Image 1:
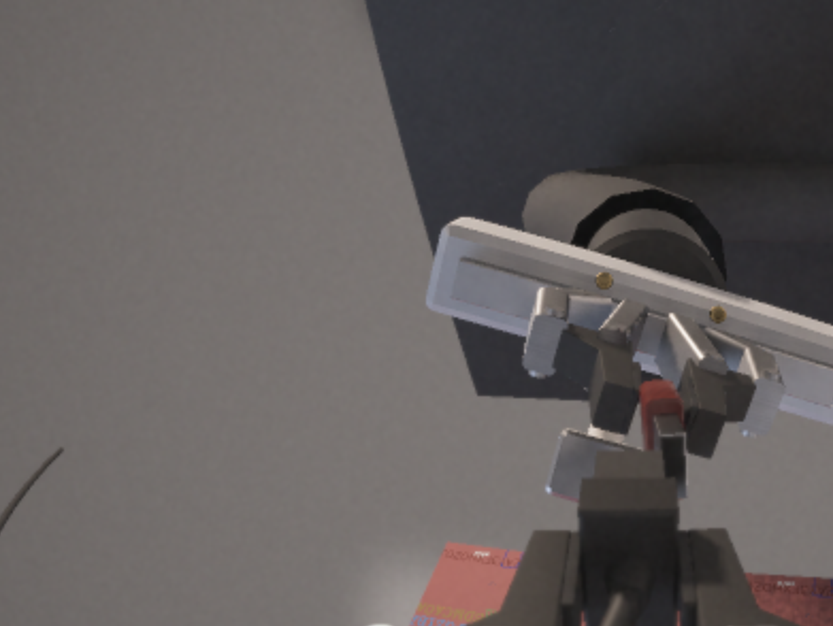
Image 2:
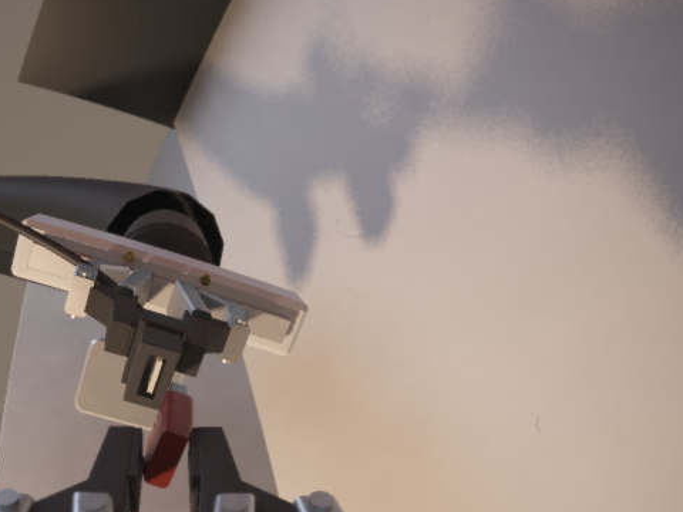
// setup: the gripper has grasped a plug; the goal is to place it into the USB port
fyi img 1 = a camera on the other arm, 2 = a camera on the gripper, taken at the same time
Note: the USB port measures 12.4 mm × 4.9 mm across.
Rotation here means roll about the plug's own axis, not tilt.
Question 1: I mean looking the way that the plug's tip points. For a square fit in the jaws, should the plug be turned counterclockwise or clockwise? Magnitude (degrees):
Counterclockwise, 20°
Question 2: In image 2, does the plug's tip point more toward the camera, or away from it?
Away
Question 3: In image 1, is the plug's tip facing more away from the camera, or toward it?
Toward
